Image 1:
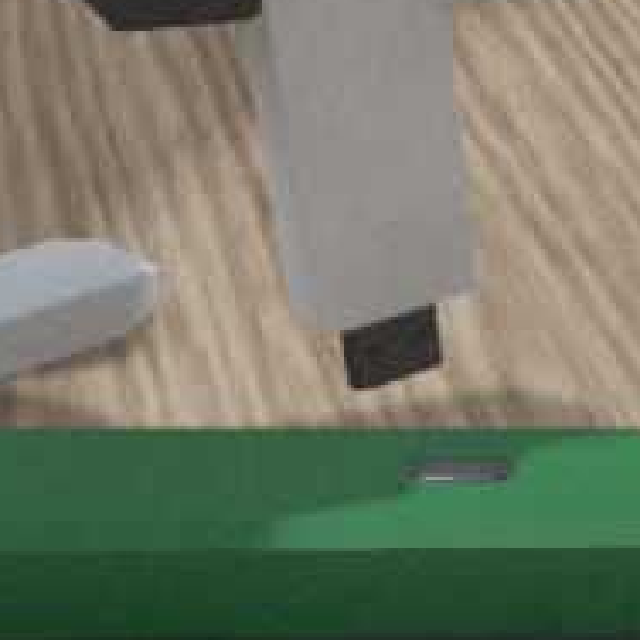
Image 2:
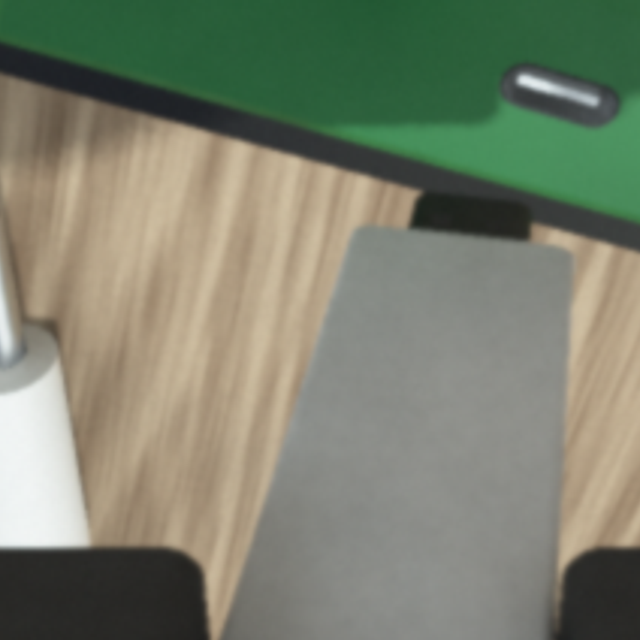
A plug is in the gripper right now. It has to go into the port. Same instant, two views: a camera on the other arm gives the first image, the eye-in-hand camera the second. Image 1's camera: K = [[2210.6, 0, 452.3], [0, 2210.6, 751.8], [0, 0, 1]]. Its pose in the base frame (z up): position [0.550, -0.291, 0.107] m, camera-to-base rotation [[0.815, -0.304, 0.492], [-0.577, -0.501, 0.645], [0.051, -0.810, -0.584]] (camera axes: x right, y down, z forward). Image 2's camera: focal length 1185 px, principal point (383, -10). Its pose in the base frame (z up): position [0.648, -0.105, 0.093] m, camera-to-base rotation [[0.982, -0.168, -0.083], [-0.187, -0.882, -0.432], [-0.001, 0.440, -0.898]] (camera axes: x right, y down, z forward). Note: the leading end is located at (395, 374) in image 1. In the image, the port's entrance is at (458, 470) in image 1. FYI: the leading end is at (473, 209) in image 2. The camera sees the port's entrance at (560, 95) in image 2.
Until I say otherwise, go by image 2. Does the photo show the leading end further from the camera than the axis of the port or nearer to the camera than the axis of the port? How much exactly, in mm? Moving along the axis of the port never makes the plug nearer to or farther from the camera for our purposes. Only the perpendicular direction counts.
0.8 mm further
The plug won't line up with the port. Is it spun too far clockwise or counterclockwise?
It's spun 19° too far counterclockwise.
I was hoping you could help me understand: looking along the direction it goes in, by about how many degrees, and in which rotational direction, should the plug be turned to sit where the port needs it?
19° clockwise
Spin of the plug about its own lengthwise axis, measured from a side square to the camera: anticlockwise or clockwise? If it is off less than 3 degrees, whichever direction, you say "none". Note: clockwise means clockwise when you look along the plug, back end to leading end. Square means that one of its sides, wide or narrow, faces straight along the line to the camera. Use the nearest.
anticlockwise
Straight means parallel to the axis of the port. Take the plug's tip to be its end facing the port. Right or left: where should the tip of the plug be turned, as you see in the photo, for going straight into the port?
left
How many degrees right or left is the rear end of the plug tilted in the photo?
10° left.
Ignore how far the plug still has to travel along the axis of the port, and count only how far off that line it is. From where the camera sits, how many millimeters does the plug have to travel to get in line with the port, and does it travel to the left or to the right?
7.7 mm, to the right
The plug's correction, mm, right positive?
7.7 mm
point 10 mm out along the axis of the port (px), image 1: (465, 365)
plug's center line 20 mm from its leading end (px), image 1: (363, 146)
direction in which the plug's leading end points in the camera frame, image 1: [0.11, 0.76, 0.64]
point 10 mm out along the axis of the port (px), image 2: (579, 170)
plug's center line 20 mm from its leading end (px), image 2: (433, 427)
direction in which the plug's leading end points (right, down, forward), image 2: [0.18, -0.44, 0.88]
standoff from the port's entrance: 11.4 mm
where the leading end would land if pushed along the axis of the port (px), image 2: (463, 120)
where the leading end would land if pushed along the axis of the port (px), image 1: (391, 496)
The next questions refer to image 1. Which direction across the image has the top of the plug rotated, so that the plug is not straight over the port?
Left
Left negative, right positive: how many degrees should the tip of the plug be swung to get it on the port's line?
-9°
